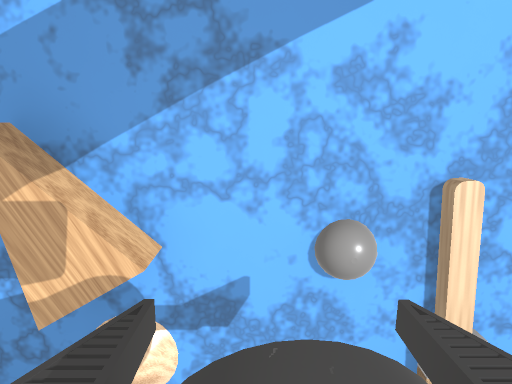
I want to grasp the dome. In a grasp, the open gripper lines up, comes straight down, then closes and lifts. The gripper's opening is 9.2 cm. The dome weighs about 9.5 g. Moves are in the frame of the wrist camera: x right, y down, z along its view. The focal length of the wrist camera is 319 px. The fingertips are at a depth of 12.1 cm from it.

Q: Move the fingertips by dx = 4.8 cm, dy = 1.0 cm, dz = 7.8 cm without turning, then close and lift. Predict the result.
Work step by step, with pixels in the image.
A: Open fingertips: (271, 281) and (417, 282)
Their height above the table: 1.0 cm
Way in: clear.
The fingers overlap it by 0.6 cm from their tips.
They meet a corner or a slope.
That's too steep for friction to hold.
Answer: It slips out as the fingers close.
